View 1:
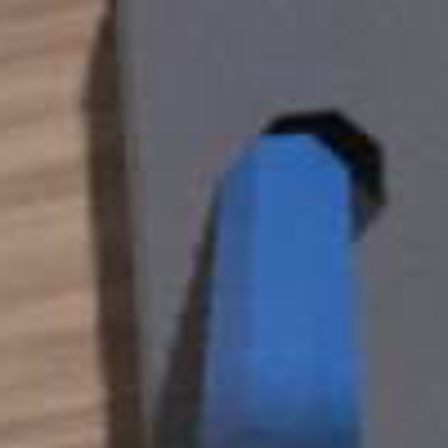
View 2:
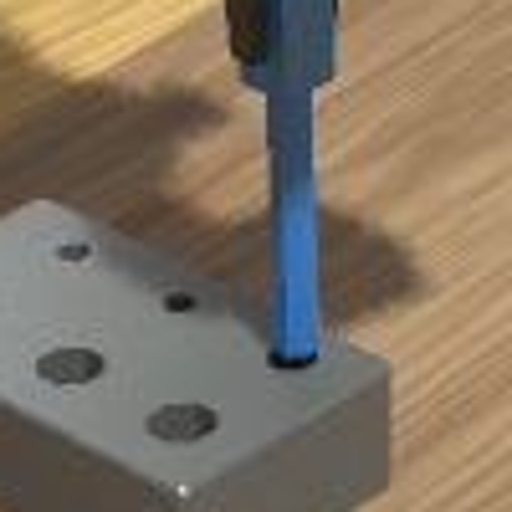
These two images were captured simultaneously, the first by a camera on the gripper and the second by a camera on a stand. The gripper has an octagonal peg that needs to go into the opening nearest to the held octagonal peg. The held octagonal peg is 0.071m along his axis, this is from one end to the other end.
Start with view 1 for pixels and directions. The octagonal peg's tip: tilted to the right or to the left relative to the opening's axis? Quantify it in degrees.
1 deg right

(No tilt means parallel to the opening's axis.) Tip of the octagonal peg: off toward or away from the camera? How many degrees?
Toward, 3°
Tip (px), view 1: (285, 197)
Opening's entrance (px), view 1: (311, 186)
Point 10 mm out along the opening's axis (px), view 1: (316, 252)
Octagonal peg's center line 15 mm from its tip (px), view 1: (283, 320)
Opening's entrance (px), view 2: (291, 357)
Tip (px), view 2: (298, 346)
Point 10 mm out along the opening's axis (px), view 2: (290, 307)
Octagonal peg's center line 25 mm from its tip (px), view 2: (292, 216)
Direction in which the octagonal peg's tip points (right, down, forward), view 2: [0.10, 0.77, 0.63]
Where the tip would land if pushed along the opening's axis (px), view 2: (298, 353)
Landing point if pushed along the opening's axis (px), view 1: (284, 188)
